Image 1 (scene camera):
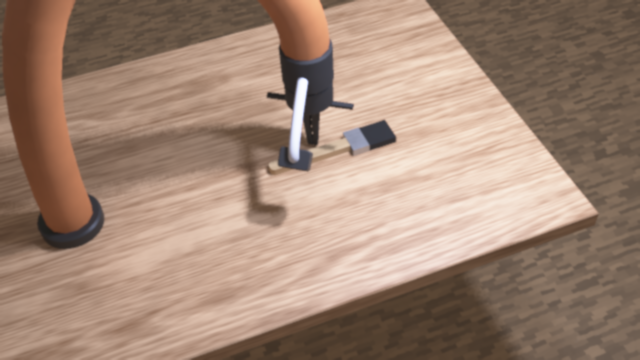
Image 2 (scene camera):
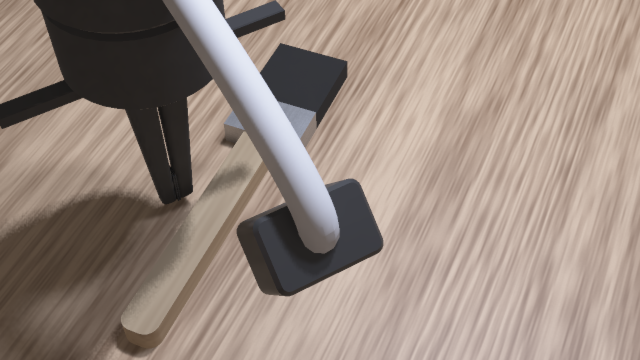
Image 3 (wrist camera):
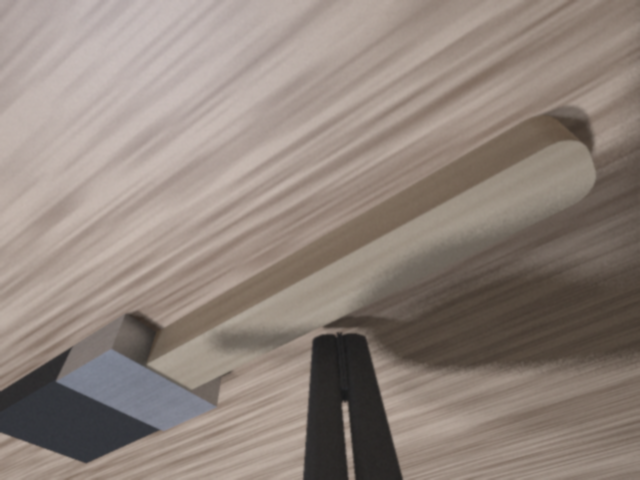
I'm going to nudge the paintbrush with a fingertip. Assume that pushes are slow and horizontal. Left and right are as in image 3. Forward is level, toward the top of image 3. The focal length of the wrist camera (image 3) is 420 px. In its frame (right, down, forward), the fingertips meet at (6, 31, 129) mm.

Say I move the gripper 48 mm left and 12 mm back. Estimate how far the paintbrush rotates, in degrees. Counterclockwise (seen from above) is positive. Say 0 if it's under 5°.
0

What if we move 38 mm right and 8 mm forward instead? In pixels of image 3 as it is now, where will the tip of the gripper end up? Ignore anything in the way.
(464, 319)

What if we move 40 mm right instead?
(466, 335)
